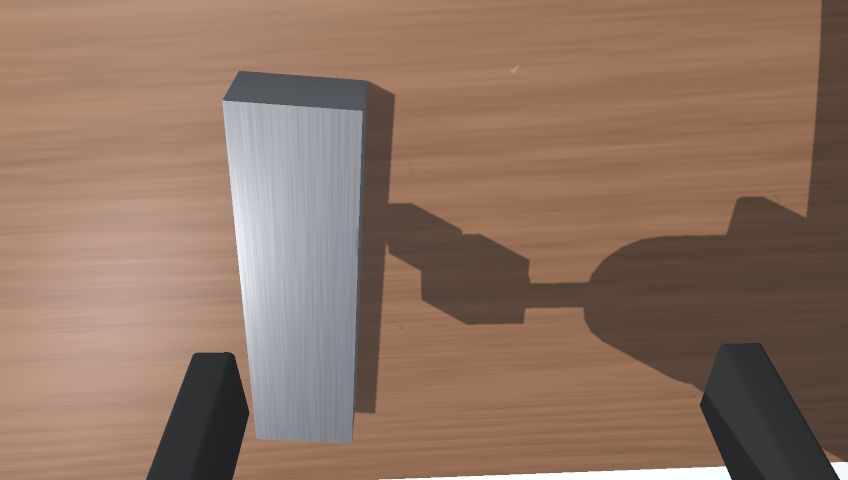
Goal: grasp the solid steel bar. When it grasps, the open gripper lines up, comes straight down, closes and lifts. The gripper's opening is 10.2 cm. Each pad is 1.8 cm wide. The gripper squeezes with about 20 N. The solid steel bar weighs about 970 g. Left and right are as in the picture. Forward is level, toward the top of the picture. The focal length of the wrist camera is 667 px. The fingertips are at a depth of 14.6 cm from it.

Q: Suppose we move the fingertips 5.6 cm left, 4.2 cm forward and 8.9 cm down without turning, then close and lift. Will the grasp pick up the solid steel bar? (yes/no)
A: no

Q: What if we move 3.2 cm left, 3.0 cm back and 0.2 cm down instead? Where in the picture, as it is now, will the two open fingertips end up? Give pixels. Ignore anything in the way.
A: (133, 461) and (545, 454)

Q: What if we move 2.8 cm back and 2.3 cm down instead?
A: (277, 391) and (653, 384)

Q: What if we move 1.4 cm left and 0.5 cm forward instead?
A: (173, 368) and (648, 360)
